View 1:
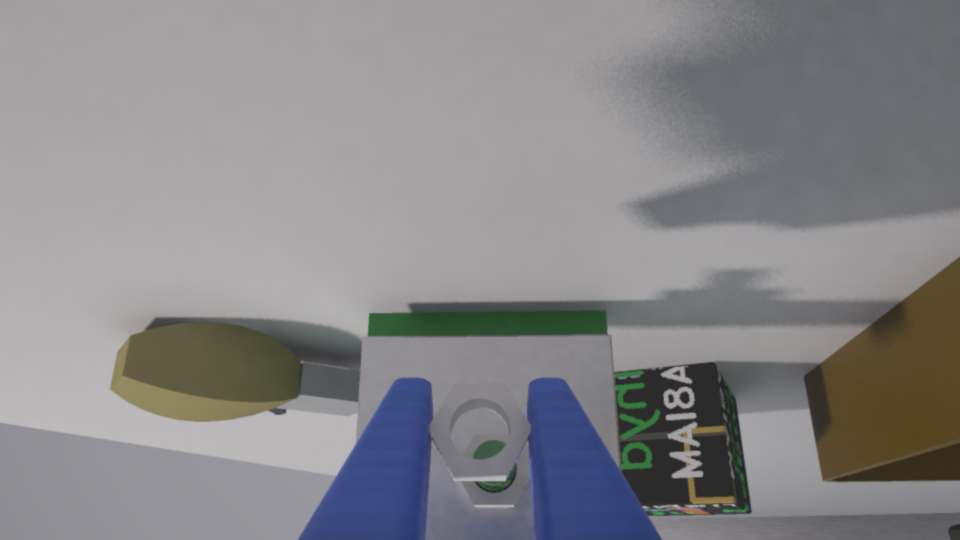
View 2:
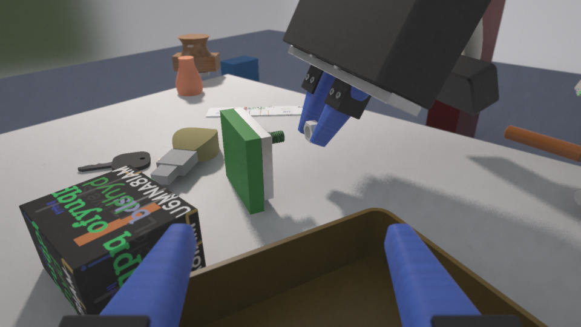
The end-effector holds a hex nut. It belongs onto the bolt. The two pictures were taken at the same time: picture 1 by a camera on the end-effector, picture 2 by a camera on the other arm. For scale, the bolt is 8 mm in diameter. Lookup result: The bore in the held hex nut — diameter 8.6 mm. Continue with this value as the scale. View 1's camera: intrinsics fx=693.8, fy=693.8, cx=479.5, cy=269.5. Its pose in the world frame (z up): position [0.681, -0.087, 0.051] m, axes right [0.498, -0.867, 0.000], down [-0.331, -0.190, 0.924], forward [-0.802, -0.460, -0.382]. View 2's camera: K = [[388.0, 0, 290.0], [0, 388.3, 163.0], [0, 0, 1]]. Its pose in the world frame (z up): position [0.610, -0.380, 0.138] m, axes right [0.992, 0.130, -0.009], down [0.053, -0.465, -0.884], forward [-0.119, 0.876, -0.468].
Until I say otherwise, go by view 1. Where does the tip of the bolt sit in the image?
(493, 462)
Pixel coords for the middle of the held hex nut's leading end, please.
(480, 436)
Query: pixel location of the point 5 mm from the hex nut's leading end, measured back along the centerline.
(480, 430)
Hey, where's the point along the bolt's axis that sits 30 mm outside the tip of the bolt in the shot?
(489, 434)
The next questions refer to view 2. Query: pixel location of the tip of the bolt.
(282, 136)
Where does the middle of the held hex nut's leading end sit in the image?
(307, 132)
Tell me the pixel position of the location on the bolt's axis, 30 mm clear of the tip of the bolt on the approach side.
(323, 128)
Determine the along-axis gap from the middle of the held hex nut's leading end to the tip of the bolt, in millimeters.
19.0
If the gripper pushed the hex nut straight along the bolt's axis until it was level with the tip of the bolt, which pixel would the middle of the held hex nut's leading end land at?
(281, 137)
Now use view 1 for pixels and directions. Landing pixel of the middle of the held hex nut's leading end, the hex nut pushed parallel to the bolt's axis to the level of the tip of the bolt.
(483, 454)
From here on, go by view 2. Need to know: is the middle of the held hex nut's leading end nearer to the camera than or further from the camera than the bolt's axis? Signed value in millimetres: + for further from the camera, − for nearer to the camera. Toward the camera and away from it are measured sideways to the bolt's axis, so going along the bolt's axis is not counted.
2.1
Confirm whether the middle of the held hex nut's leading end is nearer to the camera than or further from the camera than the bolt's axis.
Further
